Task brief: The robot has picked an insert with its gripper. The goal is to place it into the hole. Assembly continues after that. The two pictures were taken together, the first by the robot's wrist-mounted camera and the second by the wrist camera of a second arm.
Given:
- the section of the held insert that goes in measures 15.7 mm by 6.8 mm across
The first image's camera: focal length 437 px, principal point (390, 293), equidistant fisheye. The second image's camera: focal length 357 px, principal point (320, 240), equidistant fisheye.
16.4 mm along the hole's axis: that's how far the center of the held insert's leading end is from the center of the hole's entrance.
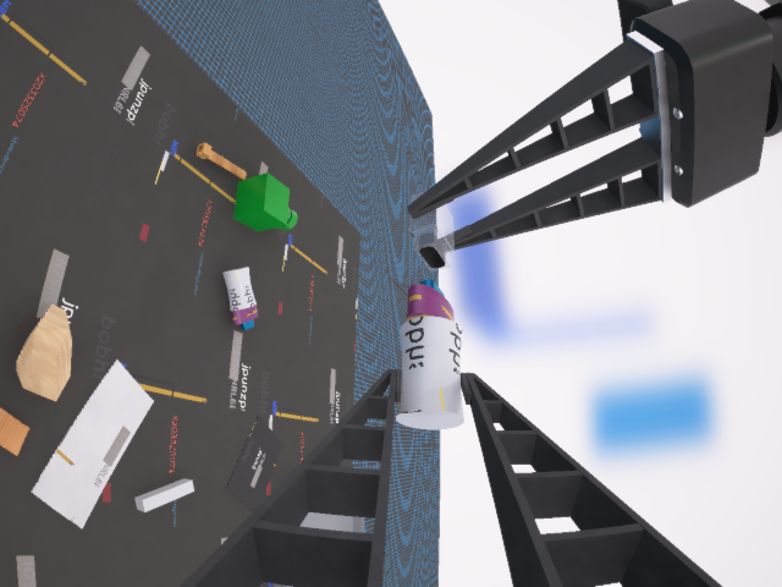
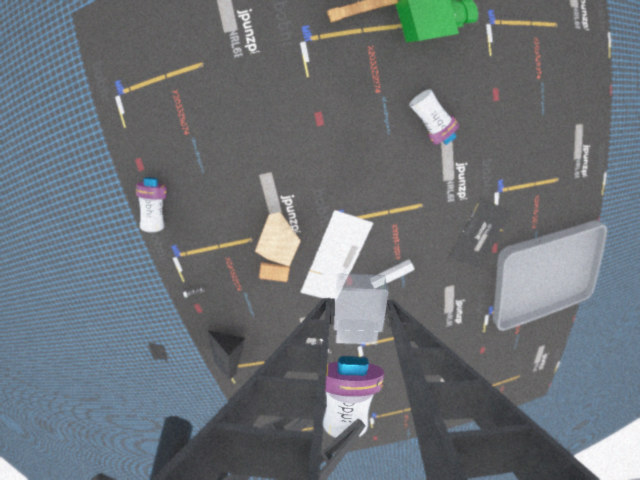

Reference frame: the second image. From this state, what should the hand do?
It's lined up and straight, so slide it straight in.
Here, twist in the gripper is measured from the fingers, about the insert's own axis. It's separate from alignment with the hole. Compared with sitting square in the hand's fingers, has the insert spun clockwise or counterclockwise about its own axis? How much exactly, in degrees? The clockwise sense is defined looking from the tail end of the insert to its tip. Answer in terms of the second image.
28° counterclockwise
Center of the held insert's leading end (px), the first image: (432, 289)
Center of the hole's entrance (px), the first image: (432, 257)
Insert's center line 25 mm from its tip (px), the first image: (431, 343)
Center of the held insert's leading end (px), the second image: (353, 360)
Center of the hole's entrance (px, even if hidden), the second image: (356, 336)
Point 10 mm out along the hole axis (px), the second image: (354, 351)
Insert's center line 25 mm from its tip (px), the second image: (349, 391)
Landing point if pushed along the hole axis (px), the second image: (356, 336)
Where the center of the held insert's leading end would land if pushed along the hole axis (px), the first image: (432, 257)
